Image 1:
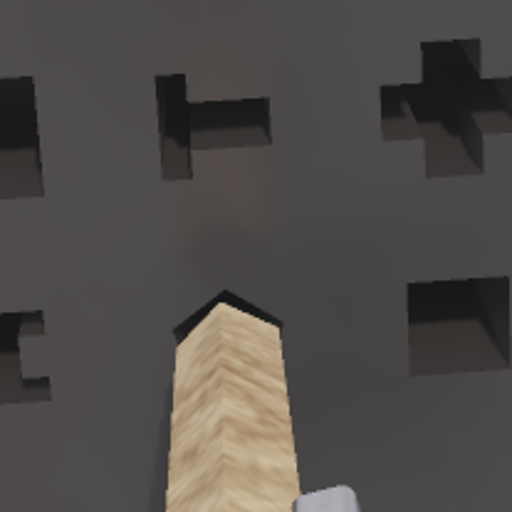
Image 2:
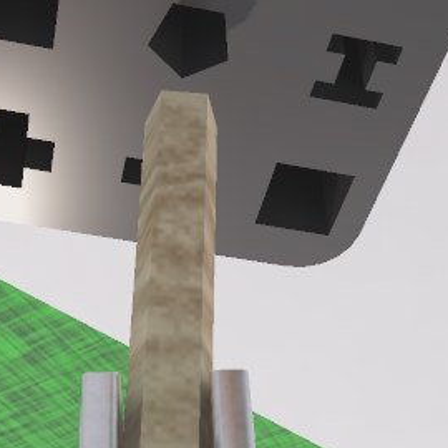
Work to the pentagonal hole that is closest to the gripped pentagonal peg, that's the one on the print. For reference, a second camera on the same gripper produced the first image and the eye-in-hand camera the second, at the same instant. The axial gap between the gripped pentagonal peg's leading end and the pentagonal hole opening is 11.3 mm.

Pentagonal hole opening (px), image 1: (229, 342)
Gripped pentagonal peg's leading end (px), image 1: (230, 352)
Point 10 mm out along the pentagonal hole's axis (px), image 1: (231, 390)
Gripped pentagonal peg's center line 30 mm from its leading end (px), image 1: (235, 492)
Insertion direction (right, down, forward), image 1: [-0.04, -0.21, 0.98]
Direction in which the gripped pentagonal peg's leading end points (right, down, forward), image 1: [-0.02, -0.08, 1.00]
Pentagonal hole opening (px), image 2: (191, 40)
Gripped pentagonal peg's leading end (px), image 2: (182, 115)
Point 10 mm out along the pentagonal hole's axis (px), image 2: (190, 80)
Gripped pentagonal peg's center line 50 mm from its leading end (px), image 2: (168, 414)
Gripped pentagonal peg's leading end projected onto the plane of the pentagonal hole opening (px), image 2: (182, 69)
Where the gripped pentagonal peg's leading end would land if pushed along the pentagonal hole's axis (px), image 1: (227, 301)
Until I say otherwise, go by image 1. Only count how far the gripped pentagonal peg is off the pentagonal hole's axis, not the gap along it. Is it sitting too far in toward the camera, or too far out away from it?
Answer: Too far in toward the camera
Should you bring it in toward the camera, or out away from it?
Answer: Out away from it
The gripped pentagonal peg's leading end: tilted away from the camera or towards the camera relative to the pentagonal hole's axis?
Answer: Away
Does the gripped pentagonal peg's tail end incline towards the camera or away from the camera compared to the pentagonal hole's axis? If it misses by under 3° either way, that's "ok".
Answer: Towards
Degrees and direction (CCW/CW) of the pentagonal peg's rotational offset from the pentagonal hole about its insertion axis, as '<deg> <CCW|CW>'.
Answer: 7 CCW
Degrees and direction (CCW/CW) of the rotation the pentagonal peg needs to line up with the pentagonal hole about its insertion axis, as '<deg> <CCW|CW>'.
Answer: 7 CW
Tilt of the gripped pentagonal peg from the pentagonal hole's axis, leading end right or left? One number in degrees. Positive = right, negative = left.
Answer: 0
